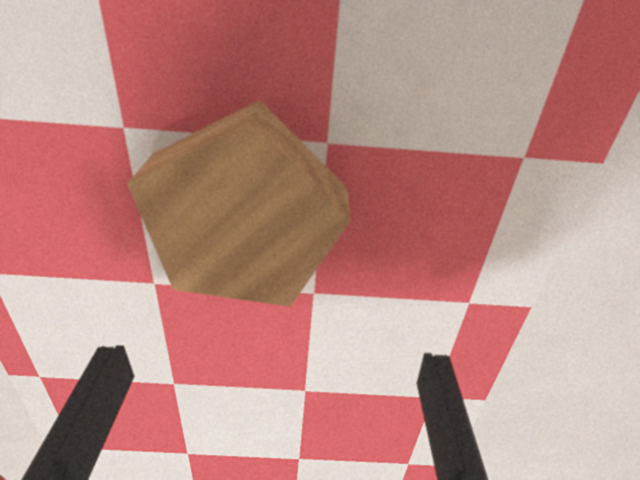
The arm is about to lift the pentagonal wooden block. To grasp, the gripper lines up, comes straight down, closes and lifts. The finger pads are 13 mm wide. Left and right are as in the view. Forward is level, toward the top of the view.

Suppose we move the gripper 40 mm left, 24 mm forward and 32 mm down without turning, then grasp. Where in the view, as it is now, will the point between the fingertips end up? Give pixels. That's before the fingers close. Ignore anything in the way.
(150, 226)

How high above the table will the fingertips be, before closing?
3 mm

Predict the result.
A finger hits the pentagonal wooden block on the way in.

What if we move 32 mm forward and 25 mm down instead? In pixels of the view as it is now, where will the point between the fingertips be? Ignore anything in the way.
(277, 215)

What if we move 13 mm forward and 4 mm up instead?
(270, 342)
